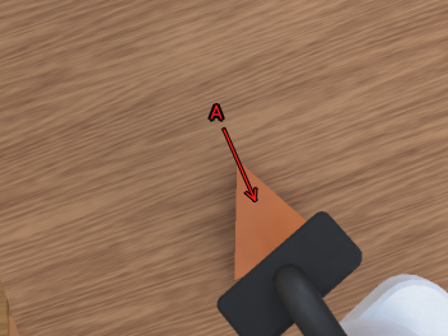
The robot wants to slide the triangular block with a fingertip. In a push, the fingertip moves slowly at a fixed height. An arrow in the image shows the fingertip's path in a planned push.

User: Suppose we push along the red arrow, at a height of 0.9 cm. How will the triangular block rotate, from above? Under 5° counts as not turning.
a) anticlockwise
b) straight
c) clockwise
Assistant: b
